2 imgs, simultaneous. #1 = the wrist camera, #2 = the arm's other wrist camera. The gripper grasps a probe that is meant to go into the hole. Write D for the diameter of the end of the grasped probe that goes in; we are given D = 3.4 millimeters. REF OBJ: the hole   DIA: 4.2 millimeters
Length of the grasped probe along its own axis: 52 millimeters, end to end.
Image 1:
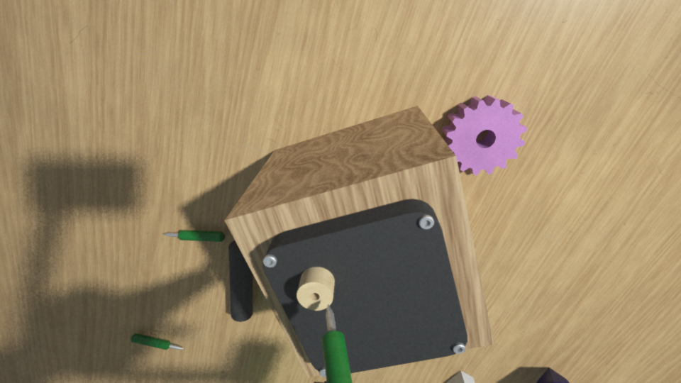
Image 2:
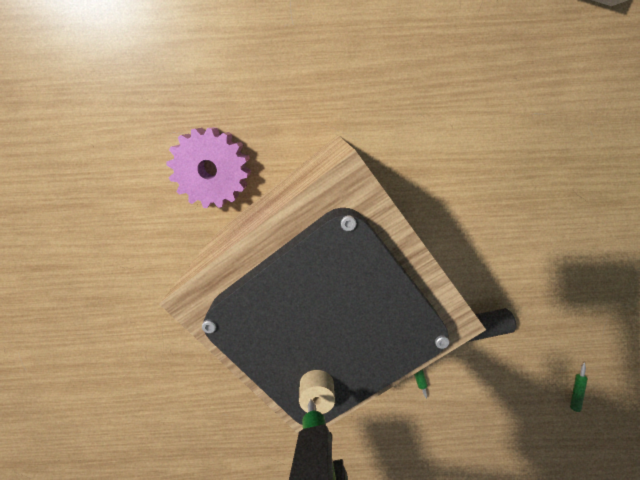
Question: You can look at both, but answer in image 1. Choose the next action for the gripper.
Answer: Tilt the probe's tail end 13° to the left and 7° nearer to the camera, pivoting on its tip. Shift the probe 6.1 mm to the left and 1.4 mm further from the camera. Then guide it straight in.
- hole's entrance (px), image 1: [314, 296]
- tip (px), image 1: [328, 304]
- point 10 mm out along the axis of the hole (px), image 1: [311, 314]
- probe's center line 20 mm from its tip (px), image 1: [334, 349]
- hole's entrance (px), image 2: [317, 400]
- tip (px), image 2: [310, 399]
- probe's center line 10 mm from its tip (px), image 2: [312, 413]
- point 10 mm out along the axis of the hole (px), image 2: [317, 419]
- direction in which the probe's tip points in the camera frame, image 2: [-0.10, -0.10, 0.99]
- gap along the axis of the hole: 5.0 mm
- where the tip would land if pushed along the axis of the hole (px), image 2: [310, 390]
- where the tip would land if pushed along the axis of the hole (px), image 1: [329, 296]
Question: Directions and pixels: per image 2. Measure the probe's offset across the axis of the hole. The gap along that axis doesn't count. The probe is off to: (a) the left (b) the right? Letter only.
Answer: a
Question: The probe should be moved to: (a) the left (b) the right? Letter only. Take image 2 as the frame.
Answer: b
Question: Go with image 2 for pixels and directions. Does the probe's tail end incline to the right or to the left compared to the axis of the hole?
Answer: right
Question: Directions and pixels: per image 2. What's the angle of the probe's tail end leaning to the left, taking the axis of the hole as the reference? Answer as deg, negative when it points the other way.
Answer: -4
